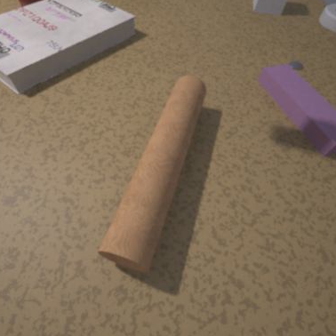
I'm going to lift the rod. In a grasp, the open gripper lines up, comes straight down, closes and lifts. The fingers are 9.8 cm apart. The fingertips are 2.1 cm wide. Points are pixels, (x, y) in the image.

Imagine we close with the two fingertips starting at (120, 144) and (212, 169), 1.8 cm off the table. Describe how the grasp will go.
It's held firmly, and lifts cleanly.
